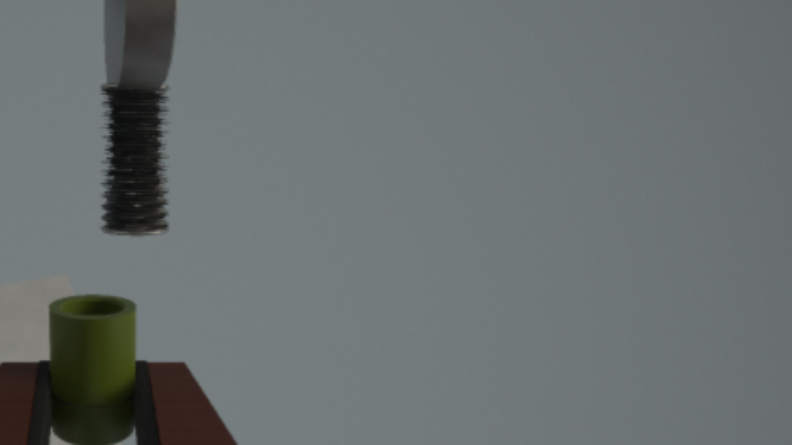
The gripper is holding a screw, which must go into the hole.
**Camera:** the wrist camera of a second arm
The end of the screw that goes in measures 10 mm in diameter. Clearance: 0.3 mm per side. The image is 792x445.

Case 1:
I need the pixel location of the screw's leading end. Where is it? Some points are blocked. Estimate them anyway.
[135, 231]

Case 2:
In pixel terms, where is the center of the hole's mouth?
[92, 306]

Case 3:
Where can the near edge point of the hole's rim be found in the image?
[91, 314]

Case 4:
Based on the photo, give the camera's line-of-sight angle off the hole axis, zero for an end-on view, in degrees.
74 degrees

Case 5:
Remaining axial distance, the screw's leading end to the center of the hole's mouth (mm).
17.1 mm

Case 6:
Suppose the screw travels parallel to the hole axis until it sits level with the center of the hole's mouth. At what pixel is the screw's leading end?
[133, 345]

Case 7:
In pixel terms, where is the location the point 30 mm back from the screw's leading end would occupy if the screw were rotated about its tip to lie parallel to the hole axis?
[135, 18]

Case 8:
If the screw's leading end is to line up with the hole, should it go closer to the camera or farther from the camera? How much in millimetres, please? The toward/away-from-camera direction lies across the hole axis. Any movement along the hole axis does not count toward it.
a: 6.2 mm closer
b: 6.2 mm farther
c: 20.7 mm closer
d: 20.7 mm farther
d

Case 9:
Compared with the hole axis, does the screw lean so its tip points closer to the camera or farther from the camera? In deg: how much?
Closer, 3 degrees

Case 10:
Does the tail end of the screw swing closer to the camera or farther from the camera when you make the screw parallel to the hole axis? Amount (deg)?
Closer, 3 degrees

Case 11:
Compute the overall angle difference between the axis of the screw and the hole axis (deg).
3 degrees
